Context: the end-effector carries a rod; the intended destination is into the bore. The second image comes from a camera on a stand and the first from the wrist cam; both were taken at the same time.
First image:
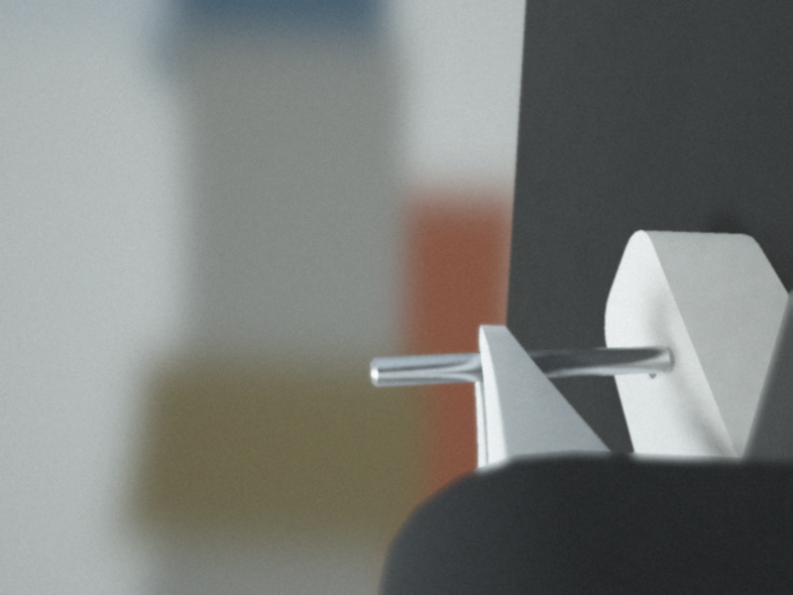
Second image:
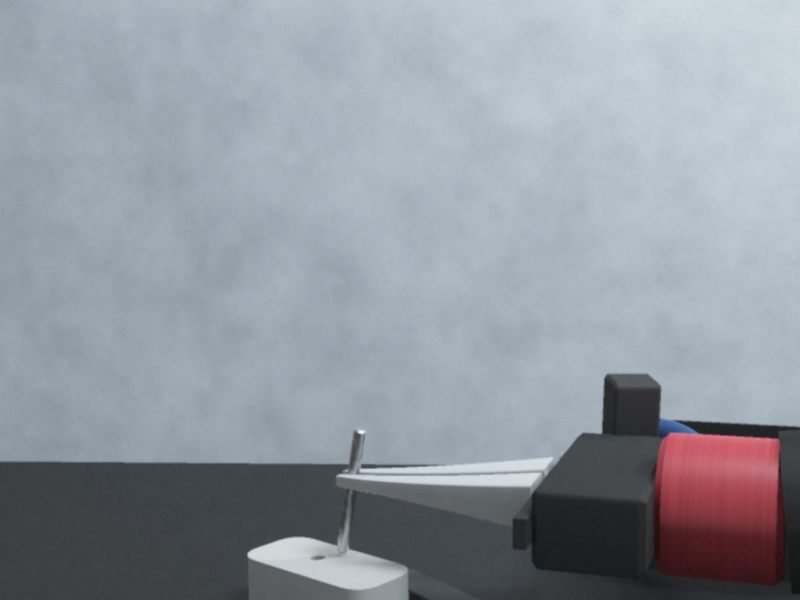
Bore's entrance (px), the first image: (651, 362)
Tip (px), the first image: (665, 358)
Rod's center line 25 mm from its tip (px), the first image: (551, 363)
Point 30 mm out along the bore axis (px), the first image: (520, 357)
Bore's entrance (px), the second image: (317, 557)
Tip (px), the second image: (342, 551)
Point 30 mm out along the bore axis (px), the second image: (316, 497)
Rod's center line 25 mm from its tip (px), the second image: (349, 503)
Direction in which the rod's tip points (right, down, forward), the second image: [-0.14, 0.97, 0.18]
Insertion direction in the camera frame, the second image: [0.02, 0.99, 0.12]
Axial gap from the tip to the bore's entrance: 1.8 mm
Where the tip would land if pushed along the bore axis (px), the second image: (342, 555)
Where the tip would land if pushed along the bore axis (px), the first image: (674, 359)
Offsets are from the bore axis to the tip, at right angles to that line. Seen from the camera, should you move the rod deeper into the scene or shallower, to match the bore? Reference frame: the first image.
Deeper
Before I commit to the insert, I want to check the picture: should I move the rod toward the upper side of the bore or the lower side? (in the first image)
Move it toward the lower side in the picture.
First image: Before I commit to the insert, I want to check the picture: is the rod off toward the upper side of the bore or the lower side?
It's off toward the upper side in the picture.
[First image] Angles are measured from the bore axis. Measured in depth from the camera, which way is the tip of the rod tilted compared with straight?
Away from the camera
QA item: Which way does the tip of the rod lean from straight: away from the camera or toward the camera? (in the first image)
The tip leans 9° away from the camera.
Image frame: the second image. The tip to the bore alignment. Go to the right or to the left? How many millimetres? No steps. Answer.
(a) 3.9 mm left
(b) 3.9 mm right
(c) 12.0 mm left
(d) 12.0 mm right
c
